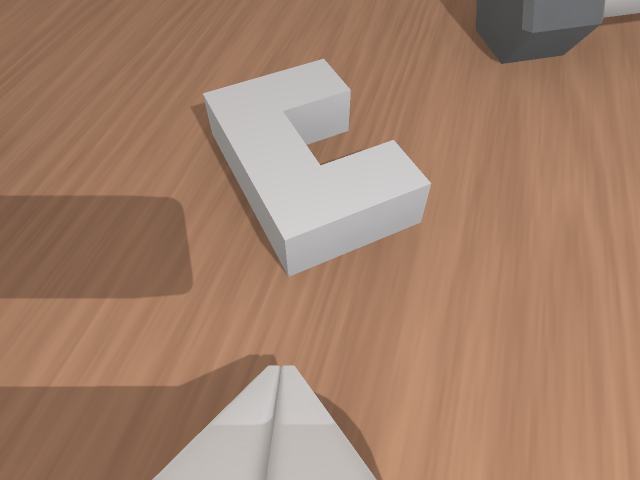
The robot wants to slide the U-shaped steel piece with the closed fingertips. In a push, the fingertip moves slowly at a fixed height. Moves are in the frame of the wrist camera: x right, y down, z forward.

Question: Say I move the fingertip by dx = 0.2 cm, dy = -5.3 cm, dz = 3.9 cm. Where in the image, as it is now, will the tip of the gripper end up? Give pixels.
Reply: (298, 189)

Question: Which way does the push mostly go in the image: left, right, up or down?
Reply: up

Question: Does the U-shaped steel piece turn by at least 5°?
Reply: No
